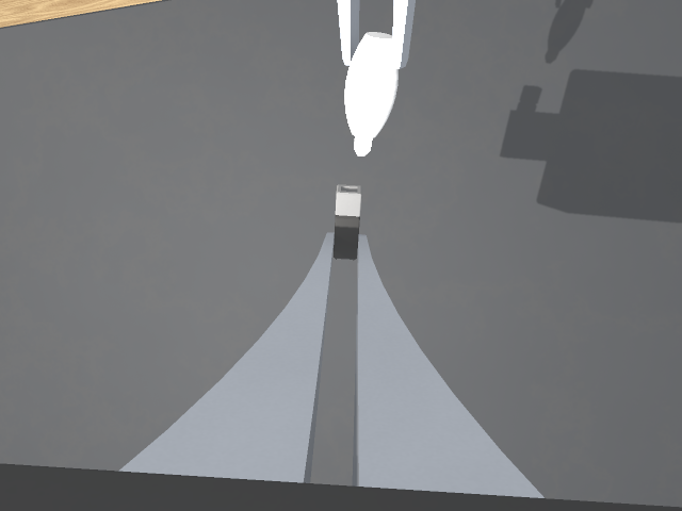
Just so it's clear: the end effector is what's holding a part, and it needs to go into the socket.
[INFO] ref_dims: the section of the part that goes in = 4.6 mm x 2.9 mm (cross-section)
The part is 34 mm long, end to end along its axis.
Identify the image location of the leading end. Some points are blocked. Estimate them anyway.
[360, 155]
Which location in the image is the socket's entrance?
[349, 189]
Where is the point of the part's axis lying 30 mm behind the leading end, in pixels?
[376, 51]
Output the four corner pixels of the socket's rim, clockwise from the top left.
[341, 186], [357, 187], [357, 192], [340, 191]
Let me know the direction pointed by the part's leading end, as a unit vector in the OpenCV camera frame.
[-0.11, 0.74, 0.67]
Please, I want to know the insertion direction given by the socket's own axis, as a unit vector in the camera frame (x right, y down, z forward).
[-0.05, 0.83, 0.56]
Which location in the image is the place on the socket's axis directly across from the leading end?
[351, 151]
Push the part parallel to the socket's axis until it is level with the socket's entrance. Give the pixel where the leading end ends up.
[358, 192]
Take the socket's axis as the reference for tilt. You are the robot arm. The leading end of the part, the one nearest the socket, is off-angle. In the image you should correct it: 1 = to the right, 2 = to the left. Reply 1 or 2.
1
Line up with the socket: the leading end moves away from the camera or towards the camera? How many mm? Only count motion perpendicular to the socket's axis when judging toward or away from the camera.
Away, 1.9 mm
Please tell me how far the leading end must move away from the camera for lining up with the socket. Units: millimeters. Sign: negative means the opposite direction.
1.9
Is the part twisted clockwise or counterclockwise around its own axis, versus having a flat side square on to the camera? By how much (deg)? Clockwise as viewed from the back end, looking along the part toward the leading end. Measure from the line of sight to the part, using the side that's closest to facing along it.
Hard to tell from this view: somewhere between 19 degrees clockwise and 12 degrees counterclockwise. A closer look or another angle would help.
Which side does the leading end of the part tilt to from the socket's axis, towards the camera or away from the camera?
Away
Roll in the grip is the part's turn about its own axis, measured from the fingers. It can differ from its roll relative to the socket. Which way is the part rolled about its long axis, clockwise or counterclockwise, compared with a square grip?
Counterclockwise
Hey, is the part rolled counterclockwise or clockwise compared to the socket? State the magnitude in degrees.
Hard to tell from this view: somewhere between 5 degrees clockwise and 26 degrees counterclockwise. A closer look or another angle would help.
